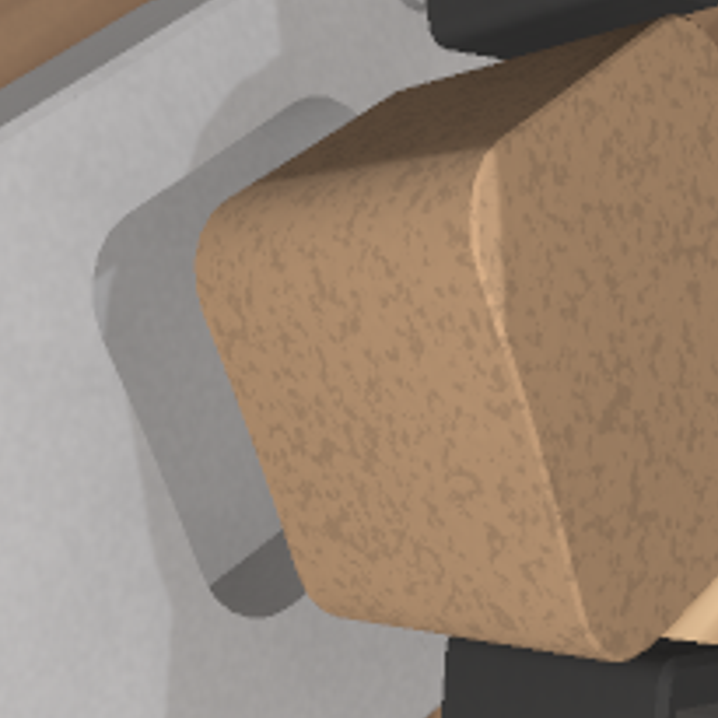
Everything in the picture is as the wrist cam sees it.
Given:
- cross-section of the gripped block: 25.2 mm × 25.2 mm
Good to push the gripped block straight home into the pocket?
Not yet. Roll the gripped block 2 deg anticlockwise, as seen from its tail end. Then slide it straight in.
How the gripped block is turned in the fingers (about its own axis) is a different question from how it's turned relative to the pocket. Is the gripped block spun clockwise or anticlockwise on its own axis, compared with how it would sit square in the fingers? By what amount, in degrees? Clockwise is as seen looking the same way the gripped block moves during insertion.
Anticlockwise, 27 deg
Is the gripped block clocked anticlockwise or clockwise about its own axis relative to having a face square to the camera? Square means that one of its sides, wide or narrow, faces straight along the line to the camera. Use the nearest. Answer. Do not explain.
Anticlockwise
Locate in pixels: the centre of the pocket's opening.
[300, 352]
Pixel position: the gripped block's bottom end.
[390, 346]
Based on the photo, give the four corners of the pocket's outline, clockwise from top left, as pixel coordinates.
[63, 255], [342, 68], [490, 436], [231, 652]
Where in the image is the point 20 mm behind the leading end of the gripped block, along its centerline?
[642, 328]
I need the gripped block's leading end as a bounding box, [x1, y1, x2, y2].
[167, 65, 565, 647]
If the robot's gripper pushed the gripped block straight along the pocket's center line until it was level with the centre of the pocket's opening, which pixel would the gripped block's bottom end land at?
[301, 351]
